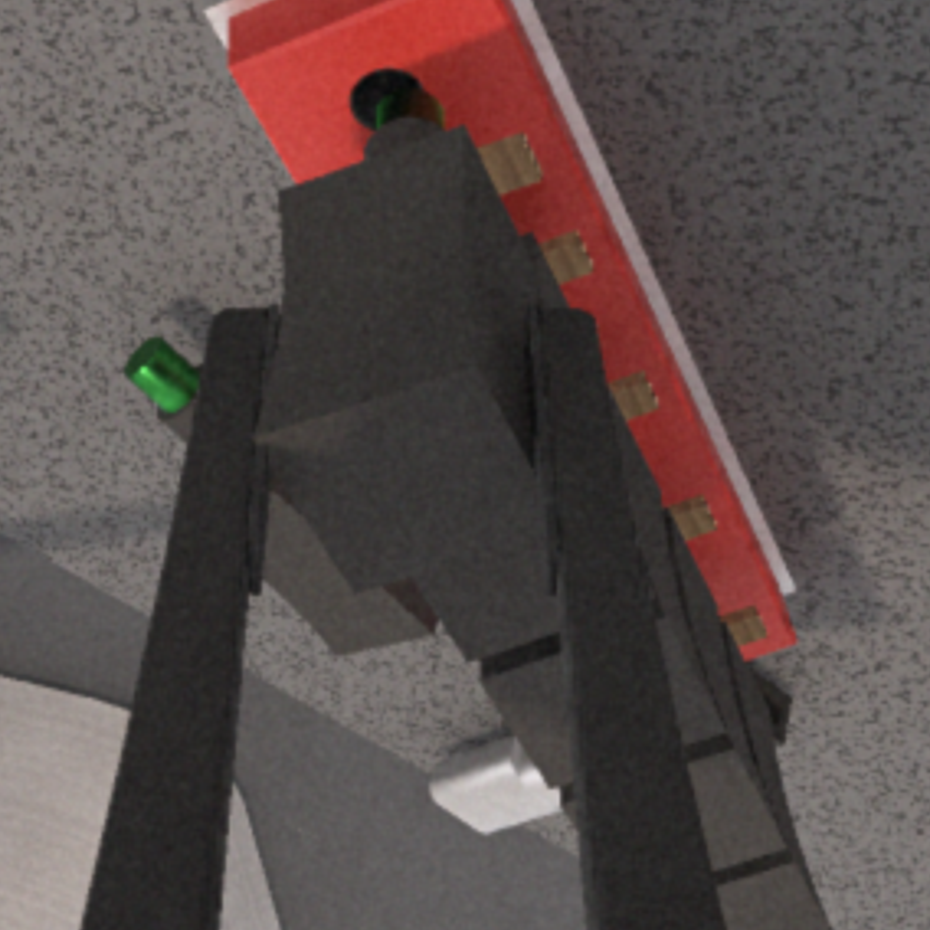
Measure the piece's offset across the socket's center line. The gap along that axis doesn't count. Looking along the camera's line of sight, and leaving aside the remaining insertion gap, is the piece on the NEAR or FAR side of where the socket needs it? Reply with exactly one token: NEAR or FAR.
FAR
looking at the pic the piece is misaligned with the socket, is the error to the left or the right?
to the right
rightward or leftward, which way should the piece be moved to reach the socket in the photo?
leftward
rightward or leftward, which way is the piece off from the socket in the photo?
rightward
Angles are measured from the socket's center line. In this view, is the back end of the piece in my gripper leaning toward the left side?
Yes
